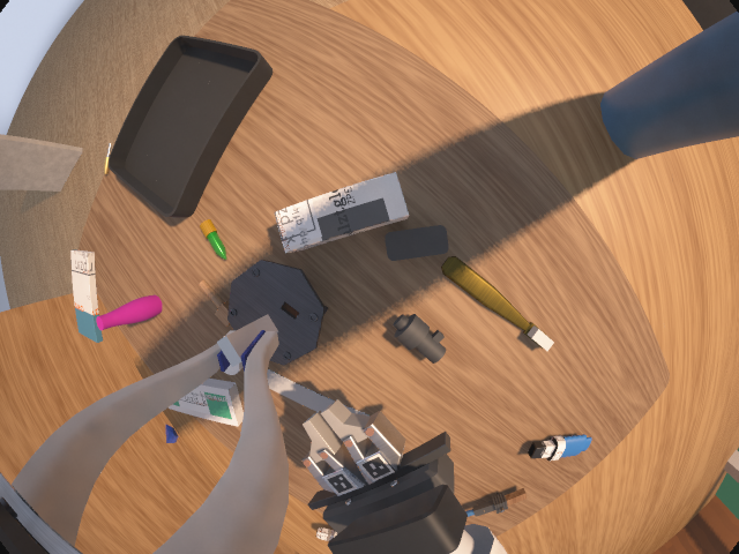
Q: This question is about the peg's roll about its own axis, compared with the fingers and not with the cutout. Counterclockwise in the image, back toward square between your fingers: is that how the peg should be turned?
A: No

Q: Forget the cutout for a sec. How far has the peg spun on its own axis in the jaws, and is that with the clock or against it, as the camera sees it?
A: 30 degrees against the clock

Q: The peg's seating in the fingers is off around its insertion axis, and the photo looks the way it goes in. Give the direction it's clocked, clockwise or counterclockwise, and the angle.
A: counterclockwise, 30°

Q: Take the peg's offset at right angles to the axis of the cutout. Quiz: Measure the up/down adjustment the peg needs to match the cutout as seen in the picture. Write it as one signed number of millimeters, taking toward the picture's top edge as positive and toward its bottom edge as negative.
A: +1.2 mm

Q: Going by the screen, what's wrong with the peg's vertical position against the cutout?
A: It's low

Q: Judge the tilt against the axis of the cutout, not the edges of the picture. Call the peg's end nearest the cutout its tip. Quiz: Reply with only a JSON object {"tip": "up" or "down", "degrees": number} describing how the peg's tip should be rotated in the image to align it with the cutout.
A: {"tip": "up", "degrees": 6}

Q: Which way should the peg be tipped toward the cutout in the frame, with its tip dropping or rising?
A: rising

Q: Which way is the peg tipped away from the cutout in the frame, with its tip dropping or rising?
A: dropping

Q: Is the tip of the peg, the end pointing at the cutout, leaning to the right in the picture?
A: No

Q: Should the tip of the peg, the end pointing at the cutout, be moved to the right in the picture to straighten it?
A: Yes

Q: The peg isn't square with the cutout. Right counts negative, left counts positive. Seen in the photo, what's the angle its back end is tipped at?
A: -7°

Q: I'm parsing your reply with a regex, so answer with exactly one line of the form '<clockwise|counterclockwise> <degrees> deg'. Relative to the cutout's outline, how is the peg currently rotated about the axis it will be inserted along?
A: clockwise 23 deg

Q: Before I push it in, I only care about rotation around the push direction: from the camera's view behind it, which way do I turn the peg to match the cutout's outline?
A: Counterclockwise

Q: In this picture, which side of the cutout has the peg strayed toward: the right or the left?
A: It has strayed toward the left.

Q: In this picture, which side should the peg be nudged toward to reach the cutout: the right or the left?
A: It should be nudged toward the right.
